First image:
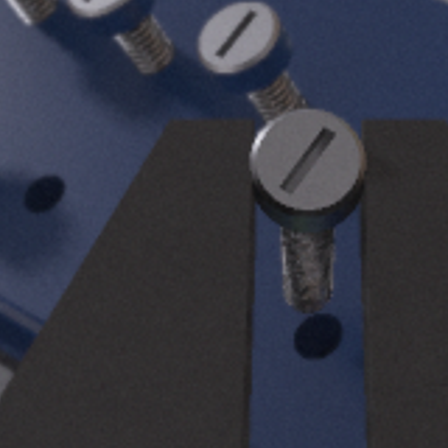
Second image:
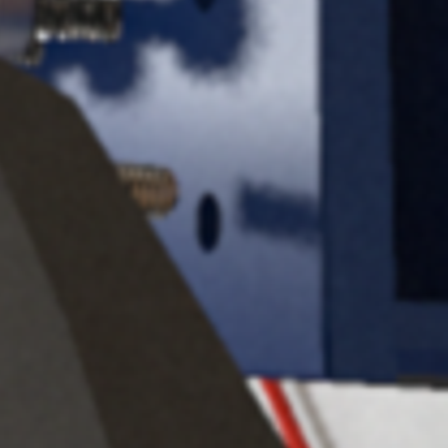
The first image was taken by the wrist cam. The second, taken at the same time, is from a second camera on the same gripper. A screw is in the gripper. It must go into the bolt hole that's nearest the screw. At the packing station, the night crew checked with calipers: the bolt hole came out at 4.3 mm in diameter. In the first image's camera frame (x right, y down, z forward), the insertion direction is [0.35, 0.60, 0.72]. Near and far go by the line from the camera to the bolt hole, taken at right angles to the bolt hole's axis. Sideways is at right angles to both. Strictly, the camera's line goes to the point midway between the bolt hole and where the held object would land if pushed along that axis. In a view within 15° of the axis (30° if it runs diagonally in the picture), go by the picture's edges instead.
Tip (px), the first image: [308, 290]
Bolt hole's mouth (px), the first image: [318, 336]
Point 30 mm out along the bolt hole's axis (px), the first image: [166, 126]
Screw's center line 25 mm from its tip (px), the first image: [308, 186]
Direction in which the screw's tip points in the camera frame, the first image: [0.00, 0.40, 0.92]
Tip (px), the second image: [159, 192]
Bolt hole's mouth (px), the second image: [208, 222]
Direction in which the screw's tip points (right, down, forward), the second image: [0.73, 0.10, 0.68]
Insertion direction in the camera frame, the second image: [0.95, 0.06, 0.30]
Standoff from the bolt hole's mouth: 3.2 mm
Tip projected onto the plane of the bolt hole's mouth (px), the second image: [200, 193]
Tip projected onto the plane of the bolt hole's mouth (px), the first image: [321, 310]
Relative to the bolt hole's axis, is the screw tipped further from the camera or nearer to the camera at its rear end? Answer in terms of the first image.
Nearer
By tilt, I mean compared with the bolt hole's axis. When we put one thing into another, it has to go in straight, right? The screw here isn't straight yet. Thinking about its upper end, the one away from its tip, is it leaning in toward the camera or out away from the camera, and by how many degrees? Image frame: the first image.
In toward the camera, 24 degrees.
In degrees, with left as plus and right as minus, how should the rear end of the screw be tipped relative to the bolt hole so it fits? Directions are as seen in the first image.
+9°
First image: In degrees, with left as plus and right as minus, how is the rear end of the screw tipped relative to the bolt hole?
-9°
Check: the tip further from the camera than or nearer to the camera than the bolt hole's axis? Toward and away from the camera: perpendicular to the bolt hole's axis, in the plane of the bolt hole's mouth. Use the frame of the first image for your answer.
Further
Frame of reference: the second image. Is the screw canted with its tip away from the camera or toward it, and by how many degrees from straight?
Tip away from the camera, 26°
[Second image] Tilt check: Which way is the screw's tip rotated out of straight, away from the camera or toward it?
The tip is rotated 26° away from the camera.
